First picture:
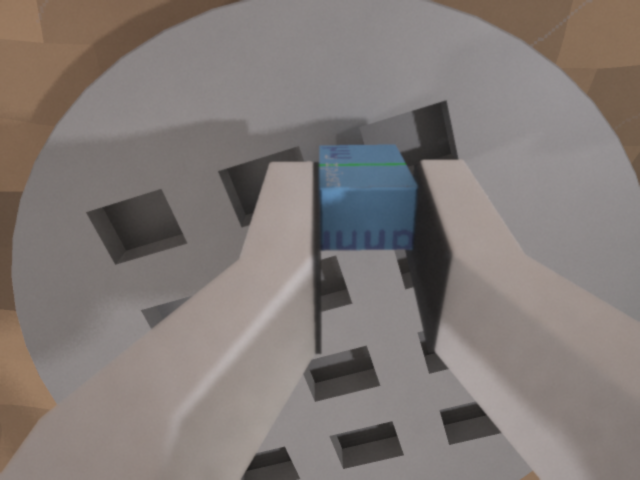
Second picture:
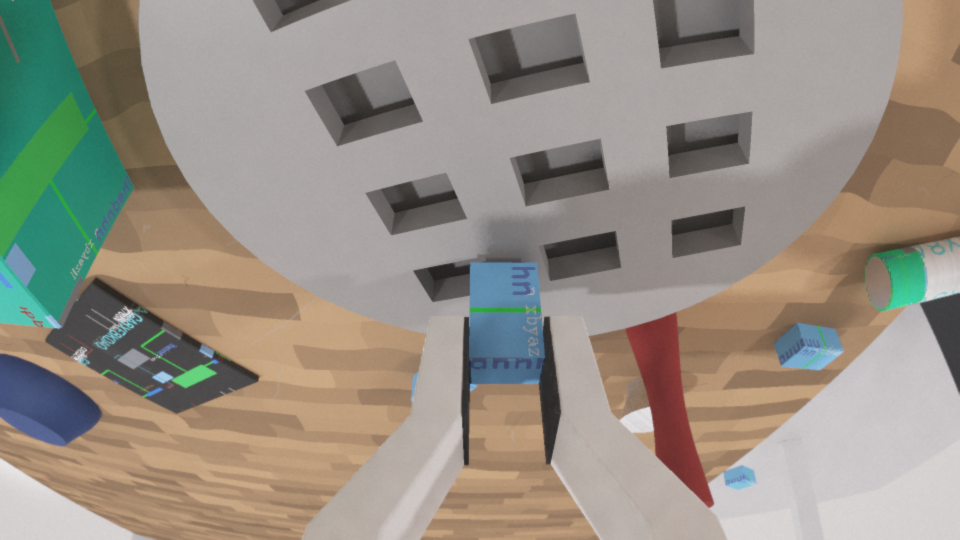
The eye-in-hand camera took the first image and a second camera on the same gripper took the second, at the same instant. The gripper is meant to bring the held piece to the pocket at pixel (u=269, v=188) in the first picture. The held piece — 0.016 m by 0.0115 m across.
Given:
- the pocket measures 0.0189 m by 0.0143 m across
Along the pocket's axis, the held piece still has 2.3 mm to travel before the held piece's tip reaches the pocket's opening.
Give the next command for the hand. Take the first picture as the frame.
Roll the held piece 16.7° counterclockwise, as seen from its tail end. Shift the held piece 19.2 mm left and 5.7 mm away from the camera. Then push it straight in.
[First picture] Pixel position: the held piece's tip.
(356, 170)
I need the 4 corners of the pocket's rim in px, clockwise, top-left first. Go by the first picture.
(217, 171), (298, 145), (318, 204), (241, 227)
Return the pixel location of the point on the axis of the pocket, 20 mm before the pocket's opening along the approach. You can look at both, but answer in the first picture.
(259, 224)
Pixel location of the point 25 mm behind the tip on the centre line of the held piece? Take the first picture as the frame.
(366, 215)
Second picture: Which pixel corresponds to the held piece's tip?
(502, 276)
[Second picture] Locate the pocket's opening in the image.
(581, 257)
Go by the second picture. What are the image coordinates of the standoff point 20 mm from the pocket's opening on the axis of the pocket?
(591, 324)
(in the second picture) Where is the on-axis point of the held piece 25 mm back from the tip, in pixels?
(505, 364)
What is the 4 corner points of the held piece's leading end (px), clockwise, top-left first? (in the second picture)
(470, 261), (536, 261), (533, 290), (470, 290)
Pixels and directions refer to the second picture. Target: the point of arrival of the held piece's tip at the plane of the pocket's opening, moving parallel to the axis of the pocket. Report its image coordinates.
(502, 268)
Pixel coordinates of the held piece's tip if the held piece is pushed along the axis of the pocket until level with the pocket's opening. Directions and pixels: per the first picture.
(356, 167)
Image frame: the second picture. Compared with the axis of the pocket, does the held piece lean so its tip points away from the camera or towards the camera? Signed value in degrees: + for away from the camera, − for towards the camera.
0.0
